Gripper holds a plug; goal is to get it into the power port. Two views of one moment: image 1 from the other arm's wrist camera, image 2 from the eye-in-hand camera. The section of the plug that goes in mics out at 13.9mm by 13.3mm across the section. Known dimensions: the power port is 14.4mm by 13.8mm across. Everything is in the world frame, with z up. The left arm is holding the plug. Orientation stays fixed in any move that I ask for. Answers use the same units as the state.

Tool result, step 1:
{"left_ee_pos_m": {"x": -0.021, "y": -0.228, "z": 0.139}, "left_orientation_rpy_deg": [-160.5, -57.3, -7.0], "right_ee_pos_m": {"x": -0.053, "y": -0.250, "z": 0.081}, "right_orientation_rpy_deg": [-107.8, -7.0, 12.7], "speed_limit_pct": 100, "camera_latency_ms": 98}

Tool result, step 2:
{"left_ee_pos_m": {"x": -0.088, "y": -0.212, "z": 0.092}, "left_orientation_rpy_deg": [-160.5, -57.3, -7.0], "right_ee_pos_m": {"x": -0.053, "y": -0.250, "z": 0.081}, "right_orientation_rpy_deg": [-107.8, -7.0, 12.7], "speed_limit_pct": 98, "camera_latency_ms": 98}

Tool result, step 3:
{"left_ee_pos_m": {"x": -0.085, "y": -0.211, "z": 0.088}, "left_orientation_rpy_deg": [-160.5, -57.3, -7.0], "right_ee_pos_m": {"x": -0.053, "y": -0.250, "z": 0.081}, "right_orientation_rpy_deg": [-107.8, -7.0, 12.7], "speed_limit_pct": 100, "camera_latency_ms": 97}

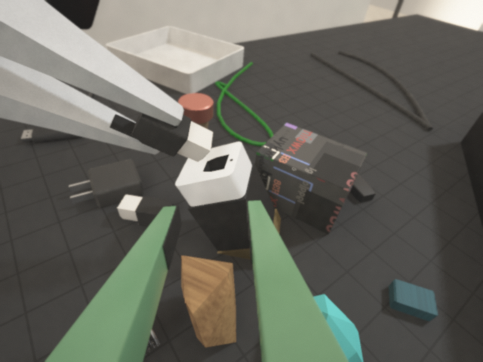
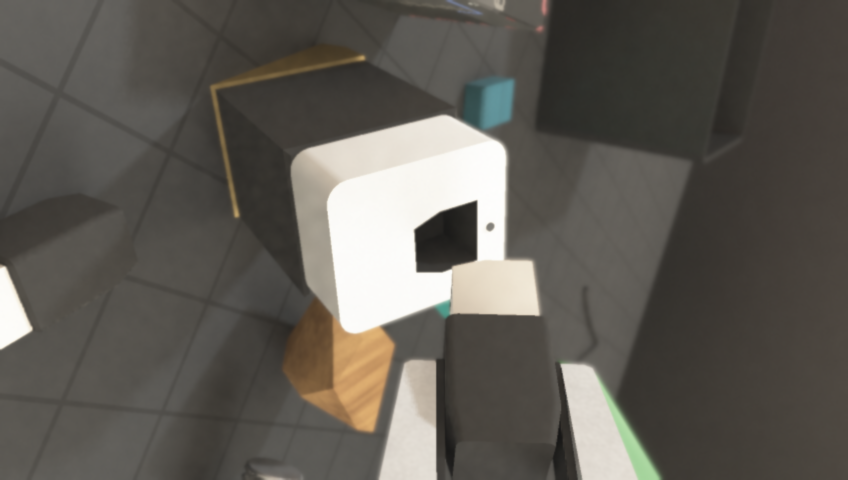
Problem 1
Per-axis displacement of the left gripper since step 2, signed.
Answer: {"x": 0.003, "y": 0.001, "z": -0.004}
